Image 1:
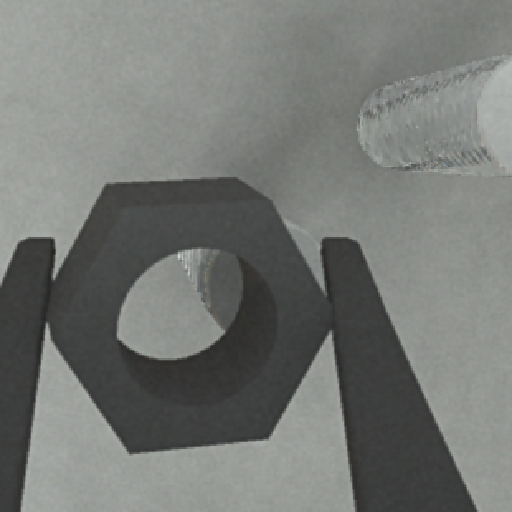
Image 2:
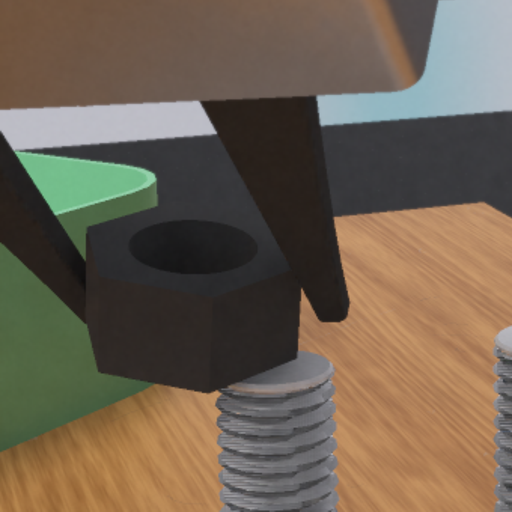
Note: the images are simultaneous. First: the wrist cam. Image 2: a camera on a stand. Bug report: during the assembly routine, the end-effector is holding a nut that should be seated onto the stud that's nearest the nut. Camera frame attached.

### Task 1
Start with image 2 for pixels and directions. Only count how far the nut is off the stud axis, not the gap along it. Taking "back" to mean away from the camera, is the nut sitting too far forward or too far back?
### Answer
too far back
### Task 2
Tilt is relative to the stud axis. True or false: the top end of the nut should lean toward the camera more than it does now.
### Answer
False
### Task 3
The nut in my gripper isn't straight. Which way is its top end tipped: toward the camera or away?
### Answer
Toward the camera.
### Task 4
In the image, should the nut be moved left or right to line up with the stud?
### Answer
Right
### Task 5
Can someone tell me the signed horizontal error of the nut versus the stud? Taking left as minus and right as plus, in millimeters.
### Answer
-13.5 mm
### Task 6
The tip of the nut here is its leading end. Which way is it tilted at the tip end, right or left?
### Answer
left
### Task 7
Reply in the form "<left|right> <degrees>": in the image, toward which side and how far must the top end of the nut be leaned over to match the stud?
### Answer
left 4
